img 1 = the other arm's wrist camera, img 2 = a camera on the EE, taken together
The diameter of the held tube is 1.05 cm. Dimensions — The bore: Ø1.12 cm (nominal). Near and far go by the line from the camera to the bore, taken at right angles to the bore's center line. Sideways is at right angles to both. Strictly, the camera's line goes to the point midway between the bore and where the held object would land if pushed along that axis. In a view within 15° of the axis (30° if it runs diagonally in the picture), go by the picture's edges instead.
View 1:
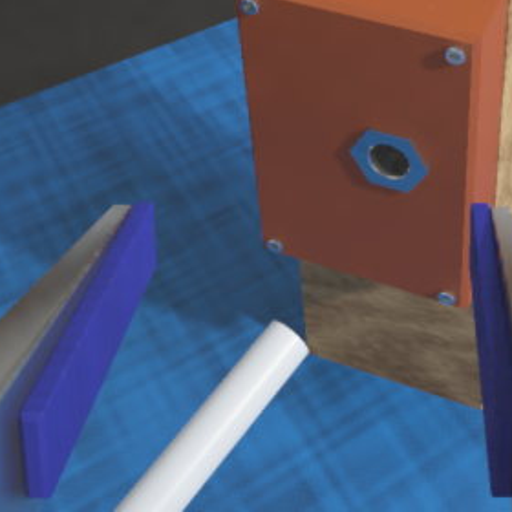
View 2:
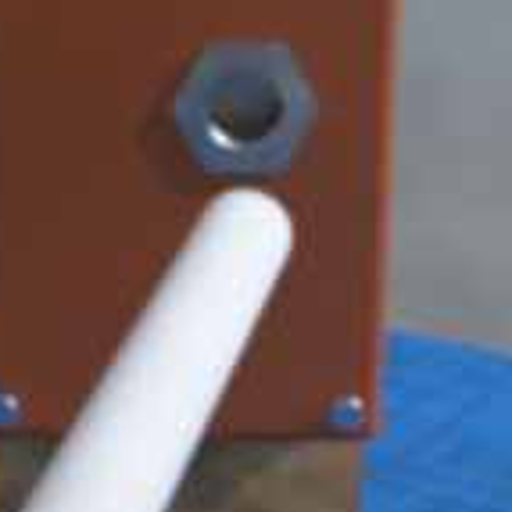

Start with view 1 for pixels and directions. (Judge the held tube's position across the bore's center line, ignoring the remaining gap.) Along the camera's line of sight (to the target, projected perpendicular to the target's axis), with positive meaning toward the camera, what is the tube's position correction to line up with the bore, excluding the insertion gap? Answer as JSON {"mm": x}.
{"mm": 5}
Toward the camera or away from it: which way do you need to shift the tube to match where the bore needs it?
Toward
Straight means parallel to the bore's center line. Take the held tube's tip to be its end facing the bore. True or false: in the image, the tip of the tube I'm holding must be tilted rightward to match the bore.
False
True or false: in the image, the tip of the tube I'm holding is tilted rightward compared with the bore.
True
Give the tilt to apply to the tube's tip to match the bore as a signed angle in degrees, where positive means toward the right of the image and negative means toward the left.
-11°
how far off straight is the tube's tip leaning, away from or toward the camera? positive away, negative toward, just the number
-17°
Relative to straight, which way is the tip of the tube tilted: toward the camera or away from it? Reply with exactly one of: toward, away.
toward
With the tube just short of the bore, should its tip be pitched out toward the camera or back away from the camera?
Back away from the camera
